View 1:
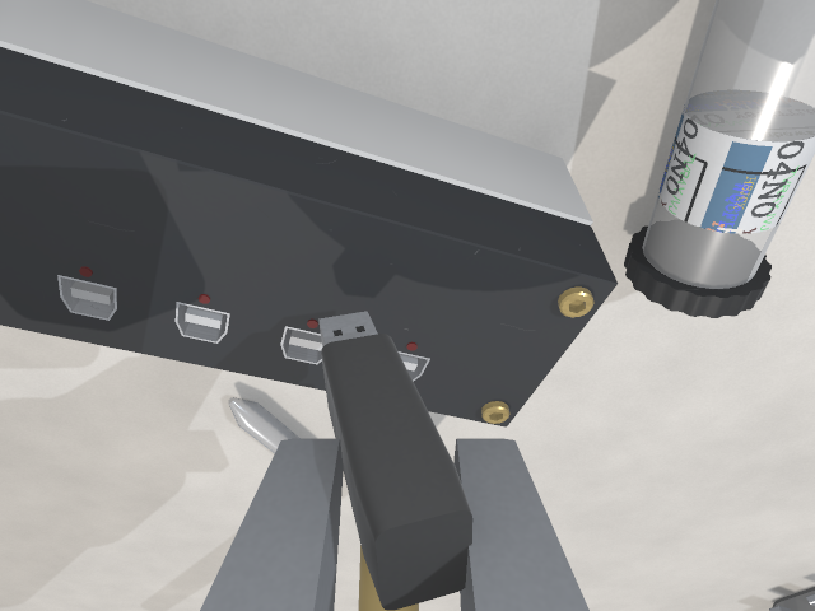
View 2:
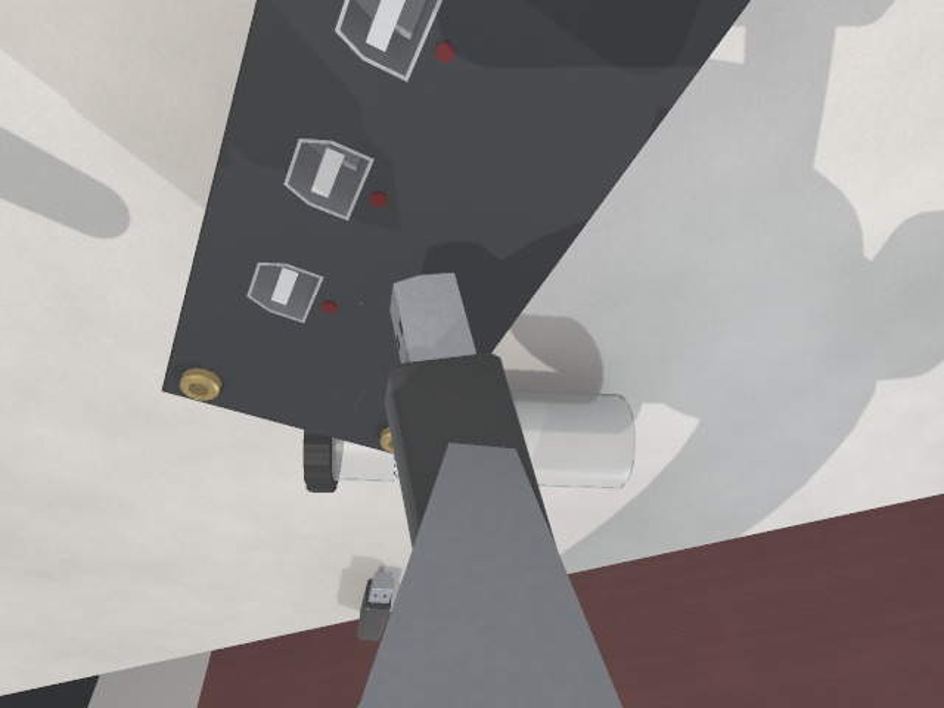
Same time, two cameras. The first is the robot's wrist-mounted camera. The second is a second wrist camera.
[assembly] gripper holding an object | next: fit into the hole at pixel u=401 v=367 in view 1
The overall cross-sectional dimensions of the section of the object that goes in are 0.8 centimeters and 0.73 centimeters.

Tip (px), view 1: [345, 333]
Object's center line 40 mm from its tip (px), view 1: [412, 523]
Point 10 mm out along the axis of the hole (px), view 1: [401, 407]
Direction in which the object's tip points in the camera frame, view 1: [-0.27, -0.44, 0.86]
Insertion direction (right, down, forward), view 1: [-0.01, -0.67, 0.74]
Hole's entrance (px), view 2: [283, 290]
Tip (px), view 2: [420, 292]
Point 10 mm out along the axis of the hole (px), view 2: [269, 338]
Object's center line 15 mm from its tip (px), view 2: [446, 401]
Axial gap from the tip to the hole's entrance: 9.0 mm
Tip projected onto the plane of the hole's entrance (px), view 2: [422, 250]
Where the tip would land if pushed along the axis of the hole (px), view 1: [349, 297]

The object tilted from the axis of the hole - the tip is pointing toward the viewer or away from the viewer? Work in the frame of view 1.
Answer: Away

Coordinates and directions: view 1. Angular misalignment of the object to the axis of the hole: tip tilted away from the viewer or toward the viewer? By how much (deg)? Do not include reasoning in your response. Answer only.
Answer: Away, 16°

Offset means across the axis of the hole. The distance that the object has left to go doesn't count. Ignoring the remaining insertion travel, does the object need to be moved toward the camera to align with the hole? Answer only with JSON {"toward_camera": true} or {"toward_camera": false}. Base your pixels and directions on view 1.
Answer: {"toward_camera": false}

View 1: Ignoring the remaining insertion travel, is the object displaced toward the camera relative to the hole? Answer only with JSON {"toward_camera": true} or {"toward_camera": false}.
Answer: {"toward_camera": true}

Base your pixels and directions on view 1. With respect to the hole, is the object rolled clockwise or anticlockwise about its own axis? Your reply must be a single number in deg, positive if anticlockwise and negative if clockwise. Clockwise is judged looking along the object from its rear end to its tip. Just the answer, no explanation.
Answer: 19

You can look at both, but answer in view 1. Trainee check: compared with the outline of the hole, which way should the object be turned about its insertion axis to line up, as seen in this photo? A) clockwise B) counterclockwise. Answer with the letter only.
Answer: A

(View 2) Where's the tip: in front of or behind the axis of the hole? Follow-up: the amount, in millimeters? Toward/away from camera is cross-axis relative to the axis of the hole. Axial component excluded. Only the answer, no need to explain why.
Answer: In front, 11.4 mm

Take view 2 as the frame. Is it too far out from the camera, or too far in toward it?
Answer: Too far in toward the camera, 11.4 mm.
